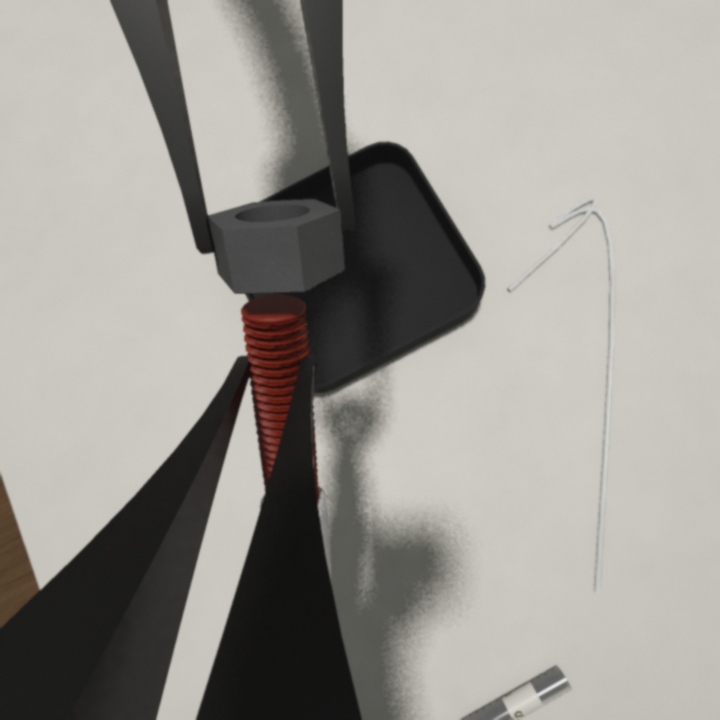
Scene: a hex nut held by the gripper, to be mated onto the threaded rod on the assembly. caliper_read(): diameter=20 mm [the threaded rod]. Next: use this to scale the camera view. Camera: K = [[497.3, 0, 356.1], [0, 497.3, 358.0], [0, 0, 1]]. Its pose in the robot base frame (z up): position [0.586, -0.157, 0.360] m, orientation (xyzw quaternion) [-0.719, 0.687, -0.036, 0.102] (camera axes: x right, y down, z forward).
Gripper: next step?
Swing the hex nut's back end 2° to the right, pivoting on its leading end. Shift the hex nut 0.31 cm to the left. Then guide it straight on.
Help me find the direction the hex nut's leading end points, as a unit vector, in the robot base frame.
[-0.76, -0.04, -0.65]
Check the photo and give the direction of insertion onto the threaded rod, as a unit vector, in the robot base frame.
[-0.77, 0.00, -0.64]
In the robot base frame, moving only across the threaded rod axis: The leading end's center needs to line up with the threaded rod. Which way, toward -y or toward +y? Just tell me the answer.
+y
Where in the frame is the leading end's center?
(280, 272)
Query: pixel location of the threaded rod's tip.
(273, 306)
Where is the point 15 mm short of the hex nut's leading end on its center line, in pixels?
(273, 220)
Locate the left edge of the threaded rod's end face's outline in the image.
(242, 308)
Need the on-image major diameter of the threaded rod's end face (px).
62 px
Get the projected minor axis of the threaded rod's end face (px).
23 px
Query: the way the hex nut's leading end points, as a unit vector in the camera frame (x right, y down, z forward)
[0.05, 0.87, 0.48]
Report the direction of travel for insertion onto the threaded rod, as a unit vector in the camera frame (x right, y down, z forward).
[0.01, 0.88, 0.48]
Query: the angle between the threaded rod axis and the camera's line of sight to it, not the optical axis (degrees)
68°
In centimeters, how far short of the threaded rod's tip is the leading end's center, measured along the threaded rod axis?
1.01 cm
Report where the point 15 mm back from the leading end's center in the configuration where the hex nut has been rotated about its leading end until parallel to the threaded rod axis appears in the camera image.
(275, 220)
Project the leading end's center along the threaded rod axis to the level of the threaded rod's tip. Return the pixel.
(283, 305)
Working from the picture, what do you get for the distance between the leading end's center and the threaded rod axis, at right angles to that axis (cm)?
0.31 cm
